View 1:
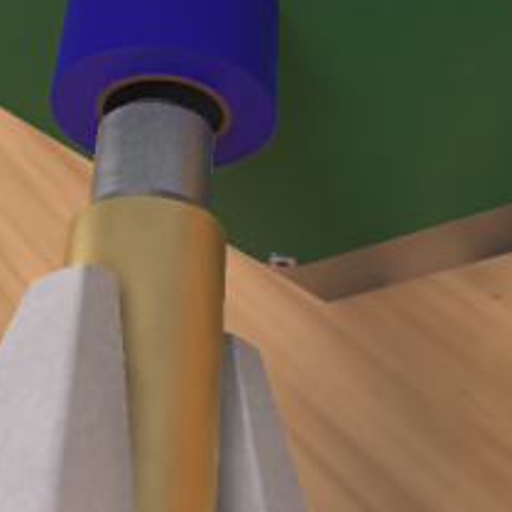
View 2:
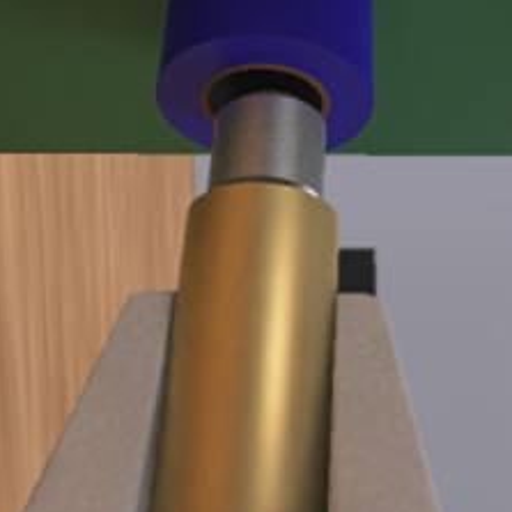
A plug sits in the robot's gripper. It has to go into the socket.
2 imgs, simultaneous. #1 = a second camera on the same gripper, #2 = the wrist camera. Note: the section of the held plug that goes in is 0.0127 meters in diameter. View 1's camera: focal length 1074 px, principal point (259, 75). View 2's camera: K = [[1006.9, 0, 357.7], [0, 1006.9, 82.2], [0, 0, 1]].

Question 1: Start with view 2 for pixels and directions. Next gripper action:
Shift the plug 0.8 mm left. Then slide it straight in.
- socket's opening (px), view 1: (163, 114)
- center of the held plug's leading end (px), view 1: (157, 120)
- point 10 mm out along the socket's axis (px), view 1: (155, 192)
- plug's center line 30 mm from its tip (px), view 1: (134, 387)
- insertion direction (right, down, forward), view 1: [0.04, -0.81, 0.58]
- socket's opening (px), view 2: (265, 102)
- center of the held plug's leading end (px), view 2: (271, 112)
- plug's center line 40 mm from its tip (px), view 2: (243, 471)
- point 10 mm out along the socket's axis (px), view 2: (260, 176)
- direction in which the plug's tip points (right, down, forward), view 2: [0.02, -0.81, 0.58]
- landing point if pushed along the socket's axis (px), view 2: (272, 103)
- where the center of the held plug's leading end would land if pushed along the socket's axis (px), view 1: (158, 110)
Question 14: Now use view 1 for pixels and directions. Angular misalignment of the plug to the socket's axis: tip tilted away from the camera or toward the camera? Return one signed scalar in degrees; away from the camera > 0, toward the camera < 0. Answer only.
0
